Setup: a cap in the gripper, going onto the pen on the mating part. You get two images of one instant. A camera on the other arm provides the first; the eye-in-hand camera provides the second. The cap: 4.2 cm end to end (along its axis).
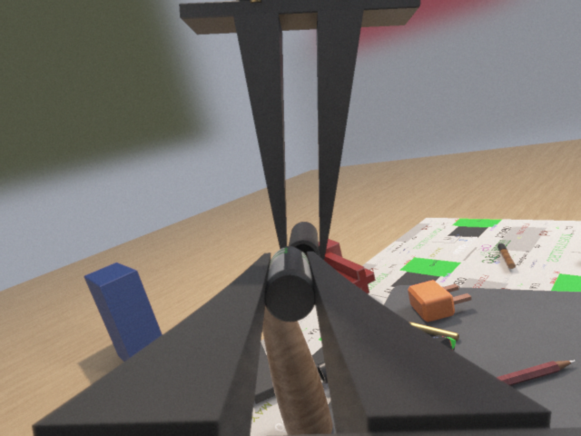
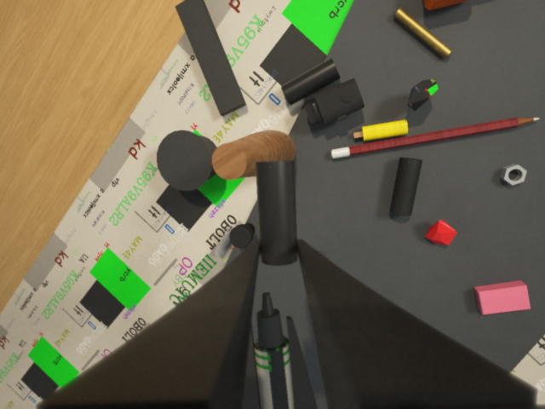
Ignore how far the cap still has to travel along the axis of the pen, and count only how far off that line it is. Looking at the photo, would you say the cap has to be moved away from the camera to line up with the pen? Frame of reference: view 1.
No
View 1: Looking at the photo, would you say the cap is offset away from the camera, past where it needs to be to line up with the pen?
Yes
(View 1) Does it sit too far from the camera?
Yes.
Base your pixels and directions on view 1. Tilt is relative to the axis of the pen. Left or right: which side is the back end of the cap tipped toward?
Right
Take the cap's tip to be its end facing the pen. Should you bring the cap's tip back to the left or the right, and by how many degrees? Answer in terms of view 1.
The right, 3.8°
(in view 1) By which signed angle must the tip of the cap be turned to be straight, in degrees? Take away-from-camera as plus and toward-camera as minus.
-2.7°
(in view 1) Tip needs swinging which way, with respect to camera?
Toward the camera.
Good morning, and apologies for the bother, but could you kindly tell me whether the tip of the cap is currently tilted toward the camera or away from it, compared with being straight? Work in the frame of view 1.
Away
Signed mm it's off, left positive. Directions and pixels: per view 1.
-6.3 mm
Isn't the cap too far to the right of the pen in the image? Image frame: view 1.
Yes
